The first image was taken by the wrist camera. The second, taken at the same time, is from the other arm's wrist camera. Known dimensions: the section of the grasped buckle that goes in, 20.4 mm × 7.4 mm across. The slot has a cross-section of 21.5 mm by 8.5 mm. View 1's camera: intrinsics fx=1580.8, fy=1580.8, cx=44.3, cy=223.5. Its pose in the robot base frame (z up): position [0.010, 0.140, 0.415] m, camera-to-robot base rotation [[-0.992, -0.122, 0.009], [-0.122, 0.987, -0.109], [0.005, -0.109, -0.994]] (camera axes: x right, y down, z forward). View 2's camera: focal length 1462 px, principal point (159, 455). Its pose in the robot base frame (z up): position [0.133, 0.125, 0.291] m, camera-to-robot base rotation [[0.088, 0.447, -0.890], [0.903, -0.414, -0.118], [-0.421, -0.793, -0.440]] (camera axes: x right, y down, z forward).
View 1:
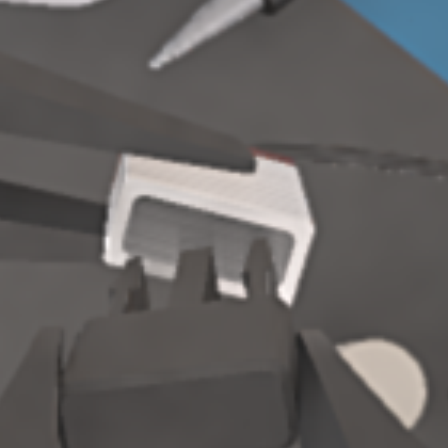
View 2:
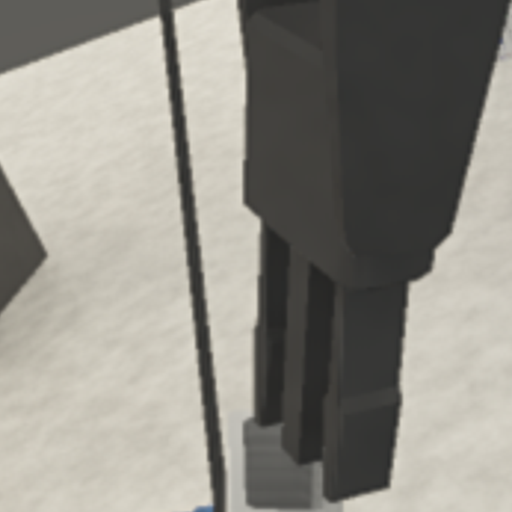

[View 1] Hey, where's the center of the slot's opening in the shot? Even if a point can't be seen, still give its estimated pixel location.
(208, 243)
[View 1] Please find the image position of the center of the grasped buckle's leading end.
(201, 274)
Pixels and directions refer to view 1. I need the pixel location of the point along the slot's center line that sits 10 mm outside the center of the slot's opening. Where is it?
(210, 269)
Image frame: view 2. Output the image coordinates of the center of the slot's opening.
(282, 460)
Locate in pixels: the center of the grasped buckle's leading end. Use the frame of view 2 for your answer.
(319, 452)
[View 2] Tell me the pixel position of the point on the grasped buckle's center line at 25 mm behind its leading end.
(332, 244)
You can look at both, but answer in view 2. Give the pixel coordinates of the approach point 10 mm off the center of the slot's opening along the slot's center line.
(285, 378)
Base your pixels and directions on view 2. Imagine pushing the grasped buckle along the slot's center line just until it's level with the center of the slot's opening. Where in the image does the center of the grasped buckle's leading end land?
(318, 460)
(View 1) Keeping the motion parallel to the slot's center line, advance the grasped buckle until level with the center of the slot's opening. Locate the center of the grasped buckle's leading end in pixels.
(201, 272)
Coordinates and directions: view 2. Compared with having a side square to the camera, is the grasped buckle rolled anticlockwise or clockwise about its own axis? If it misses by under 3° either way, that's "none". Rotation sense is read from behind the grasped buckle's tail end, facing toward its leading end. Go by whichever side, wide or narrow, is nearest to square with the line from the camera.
anticlockwise
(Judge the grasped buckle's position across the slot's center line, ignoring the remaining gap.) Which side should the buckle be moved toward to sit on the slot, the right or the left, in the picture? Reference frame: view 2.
left
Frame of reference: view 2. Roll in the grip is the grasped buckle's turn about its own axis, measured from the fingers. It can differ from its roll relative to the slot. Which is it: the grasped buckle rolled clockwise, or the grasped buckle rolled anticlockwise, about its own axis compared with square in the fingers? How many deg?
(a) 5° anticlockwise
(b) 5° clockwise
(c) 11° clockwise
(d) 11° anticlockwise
d
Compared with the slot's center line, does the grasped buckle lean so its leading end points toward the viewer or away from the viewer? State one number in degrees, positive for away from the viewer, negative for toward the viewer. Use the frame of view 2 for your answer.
5
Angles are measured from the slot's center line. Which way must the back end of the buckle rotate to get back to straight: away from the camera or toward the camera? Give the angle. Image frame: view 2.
Away from the camera, 5°
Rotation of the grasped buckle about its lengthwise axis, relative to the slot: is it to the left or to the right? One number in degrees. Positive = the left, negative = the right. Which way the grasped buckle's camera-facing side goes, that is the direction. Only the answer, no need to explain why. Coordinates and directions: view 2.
-25
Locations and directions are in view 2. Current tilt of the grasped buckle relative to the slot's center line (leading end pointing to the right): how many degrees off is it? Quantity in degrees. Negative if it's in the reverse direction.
0
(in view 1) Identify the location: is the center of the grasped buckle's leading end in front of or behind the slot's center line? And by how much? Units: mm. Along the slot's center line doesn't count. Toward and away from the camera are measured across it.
behind, 3.9 mm
